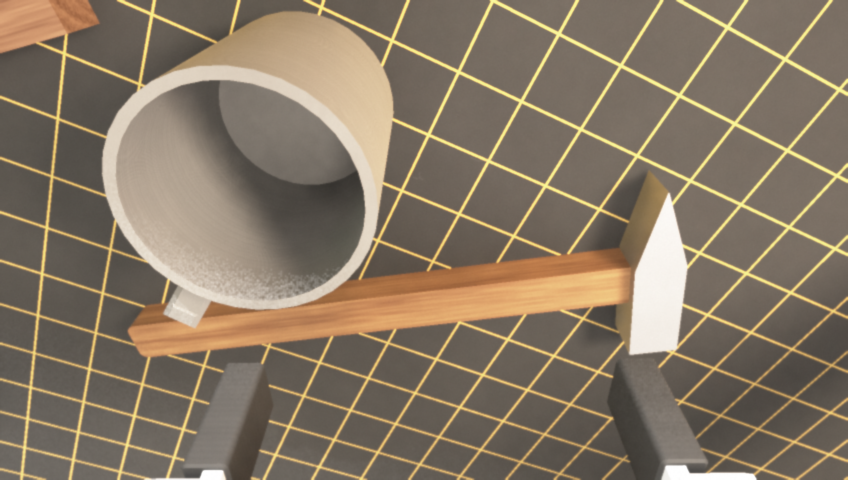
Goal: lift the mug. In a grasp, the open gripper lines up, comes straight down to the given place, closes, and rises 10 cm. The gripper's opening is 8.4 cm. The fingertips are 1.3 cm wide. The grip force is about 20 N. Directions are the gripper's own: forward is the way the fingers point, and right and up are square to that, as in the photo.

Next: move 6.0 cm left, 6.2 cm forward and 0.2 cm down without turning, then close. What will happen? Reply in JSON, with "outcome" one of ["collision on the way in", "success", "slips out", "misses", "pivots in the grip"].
{"outcome": "success"}

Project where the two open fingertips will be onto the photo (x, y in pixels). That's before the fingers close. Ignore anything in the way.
(144, 258) and (384, 255)

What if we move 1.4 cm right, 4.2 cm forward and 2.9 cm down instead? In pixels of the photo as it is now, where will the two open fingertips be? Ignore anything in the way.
(354, 353) and (599, 350)

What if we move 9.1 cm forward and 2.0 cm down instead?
(332, 254) and (535, 252)

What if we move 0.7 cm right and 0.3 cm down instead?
(300, 394) and (637, 390)

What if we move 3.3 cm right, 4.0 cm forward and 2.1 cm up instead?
(404, 229) and (693, 225)
